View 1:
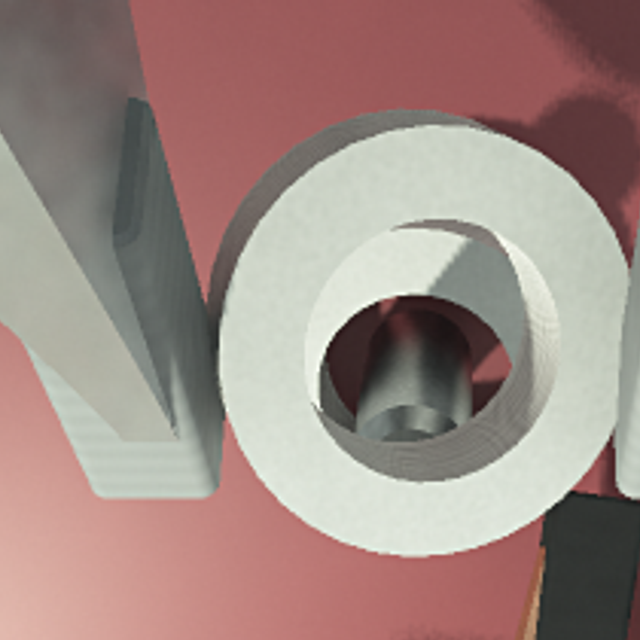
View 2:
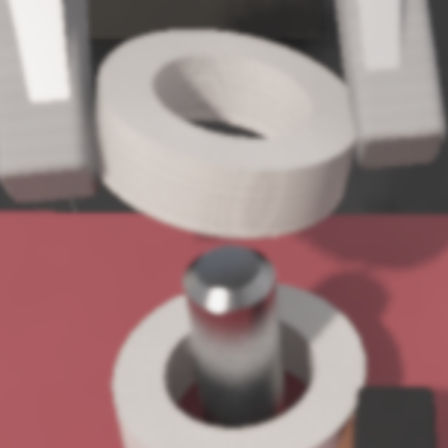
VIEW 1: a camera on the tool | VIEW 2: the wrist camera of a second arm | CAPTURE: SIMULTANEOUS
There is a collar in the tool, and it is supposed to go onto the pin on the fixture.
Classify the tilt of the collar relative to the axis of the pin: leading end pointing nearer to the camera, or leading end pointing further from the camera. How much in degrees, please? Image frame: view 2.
5° nearer
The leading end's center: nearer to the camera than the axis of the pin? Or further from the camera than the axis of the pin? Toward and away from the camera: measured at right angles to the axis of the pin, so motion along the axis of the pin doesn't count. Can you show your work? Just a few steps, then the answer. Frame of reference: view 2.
View 2: leading end at (219, 161), pin at (228, 267)
View 1: leading end at (406, 324), pin at (411, 470)
Let g be the gap along the axis, d the offset away from view 2's camera, and s the offset to the right in view 2
s ≈ 0.5 mm
In view 2 it looks 13.0 mm out along the axis: 0.73 g + 0.69 d = 13.0
In view 1 it looks -11.3 mm out along the axis: 0.43 g - 0.9 d - 0.1 s = -11.3
Solving: g = 4.1 mm, d = 14.5 mm
Answer: further
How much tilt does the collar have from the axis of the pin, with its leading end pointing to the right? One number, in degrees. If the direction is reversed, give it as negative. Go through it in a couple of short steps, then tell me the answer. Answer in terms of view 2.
Leading end at (219, 161)
10 mm back along its center line: (233, 91)
If it were straight, that would be at (212, 95)
The difference has a component of 21.5 px to the right
At about 8.49 px/mm, that's 21.5 / 8.49 = 2.5 mm
Its back end leans asin(2.5 / 10) = 14° that way, so its leading end points to the left
Answer: -14
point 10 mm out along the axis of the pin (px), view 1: (407, 523)
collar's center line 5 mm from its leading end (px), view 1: (420, 340)
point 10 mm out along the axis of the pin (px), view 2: (220, 202)
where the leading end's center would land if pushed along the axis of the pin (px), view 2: (222, 187)
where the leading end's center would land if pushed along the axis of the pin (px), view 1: (408, 306)
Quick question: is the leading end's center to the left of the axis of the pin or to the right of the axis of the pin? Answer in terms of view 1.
left
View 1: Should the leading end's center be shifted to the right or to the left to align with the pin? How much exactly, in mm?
1.4 mm right
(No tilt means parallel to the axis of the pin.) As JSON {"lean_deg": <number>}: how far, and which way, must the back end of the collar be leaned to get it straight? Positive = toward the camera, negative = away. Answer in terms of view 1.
{"lean_deg": -7}
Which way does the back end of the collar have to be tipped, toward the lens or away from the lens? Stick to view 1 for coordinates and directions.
Away from the lens
